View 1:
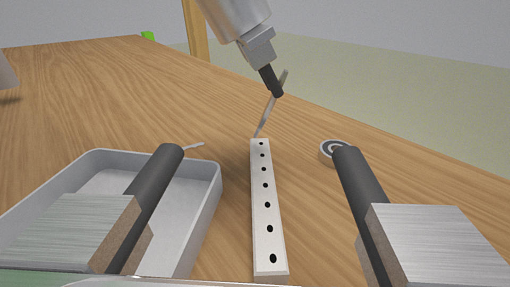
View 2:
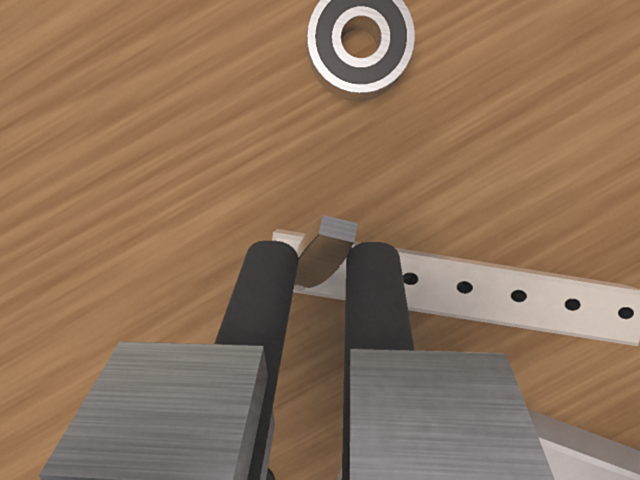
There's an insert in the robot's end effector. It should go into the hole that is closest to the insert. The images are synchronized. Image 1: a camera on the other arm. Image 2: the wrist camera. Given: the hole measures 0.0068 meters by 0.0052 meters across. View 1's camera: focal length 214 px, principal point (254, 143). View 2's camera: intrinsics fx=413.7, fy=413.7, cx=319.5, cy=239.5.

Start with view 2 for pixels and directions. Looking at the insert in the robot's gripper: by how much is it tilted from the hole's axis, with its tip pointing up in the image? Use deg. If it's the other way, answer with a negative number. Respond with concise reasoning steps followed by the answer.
Tip at (297, 285)
50 mm back along its center line: (315, 260)
If it were straight, that would be at (288, 327)
The difference has a component of 63.3 px up in the image
At about 3.8 px/mm, that's 63.3 / 3.8 = 16.7 mm
Its back end leans asin(16.7 / 50) = 20° that way, so its tip points down in the image
=> -20

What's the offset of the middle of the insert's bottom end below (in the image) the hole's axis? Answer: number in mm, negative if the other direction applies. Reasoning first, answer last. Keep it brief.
Tip at (297, 285), hole at (300, 261)
Gap along the axis ≈ 10.2 mm
Pushed straight in, it lands at (299, 279)
Its miss has a component of 18.2 px down in the image
Scale that way ≈ 2.47 px/mm
Offset = 18.2 / 2.47 = 7.4 mm
=> +7.4

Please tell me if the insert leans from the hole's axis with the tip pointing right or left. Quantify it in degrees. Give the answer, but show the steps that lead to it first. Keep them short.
Tip at (297, 285)
50 mm back along its center line: (315, 260)
If it were straight, that would be at (288, 327)
The difference has a component of 26.3 px right
At about 3.88 px/mm, that's 26.3 / 3.88 = 6.8 mm
Its back end leans asin(6.8 / 50) = 8° that way, so its tip points left
=> Left, 8°
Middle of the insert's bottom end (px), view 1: (254, 136)
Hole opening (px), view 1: (261, 143)
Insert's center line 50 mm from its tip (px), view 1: (272, 100)
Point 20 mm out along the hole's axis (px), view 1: (261, 129)
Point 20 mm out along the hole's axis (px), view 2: (298, 270)
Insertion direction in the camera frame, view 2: [-0.01, -0.11, 0.99]
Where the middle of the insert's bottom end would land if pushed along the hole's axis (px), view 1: (254, 143)
